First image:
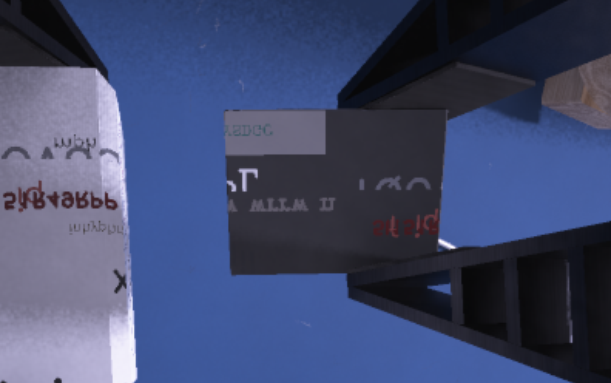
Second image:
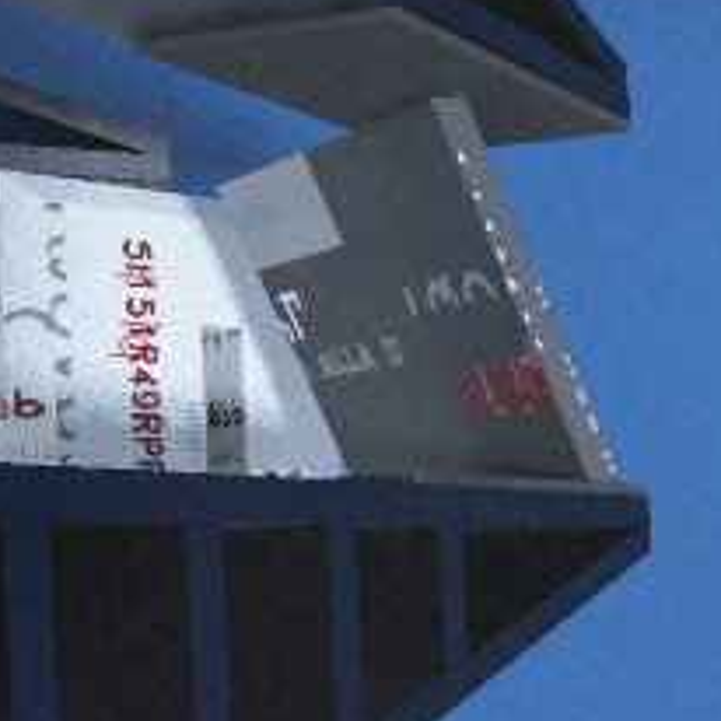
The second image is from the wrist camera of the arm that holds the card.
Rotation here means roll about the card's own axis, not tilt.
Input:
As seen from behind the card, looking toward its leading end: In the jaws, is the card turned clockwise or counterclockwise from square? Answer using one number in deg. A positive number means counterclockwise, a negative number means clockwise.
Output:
23
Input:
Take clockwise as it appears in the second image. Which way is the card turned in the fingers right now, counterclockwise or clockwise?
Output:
Counterclockwise
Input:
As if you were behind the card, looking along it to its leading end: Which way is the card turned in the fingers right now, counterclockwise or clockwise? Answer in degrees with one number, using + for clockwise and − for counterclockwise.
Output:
-23
